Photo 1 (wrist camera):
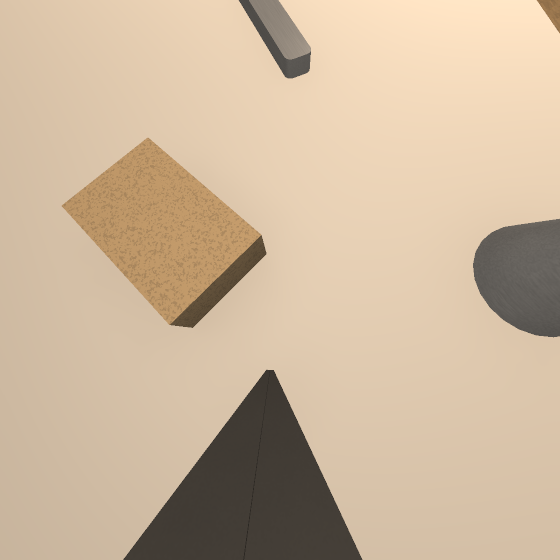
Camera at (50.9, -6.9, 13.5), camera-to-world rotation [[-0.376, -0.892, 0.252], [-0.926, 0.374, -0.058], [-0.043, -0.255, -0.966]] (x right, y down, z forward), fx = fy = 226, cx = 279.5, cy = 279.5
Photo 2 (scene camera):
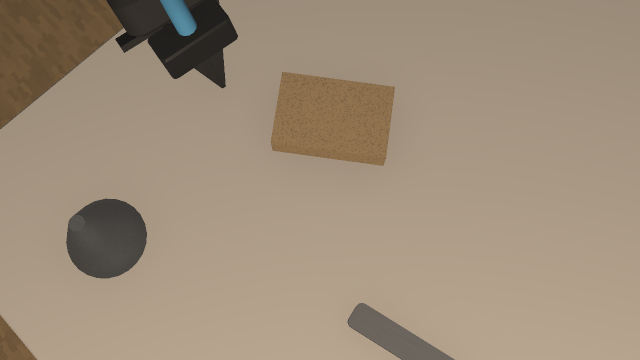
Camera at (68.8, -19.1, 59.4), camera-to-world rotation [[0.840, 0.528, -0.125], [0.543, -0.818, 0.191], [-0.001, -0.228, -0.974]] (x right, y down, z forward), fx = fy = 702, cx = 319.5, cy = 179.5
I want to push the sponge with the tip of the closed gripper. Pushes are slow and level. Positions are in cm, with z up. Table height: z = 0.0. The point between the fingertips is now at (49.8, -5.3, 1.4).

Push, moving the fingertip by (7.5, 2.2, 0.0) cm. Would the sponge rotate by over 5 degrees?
No.

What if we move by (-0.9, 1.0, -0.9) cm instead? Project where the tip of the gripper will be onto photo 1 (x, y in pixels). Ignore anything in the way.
(259, 394)

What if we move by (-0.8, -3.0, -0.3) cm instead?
(331, 364)

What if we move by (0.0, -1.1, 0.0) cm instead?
(290, 363)
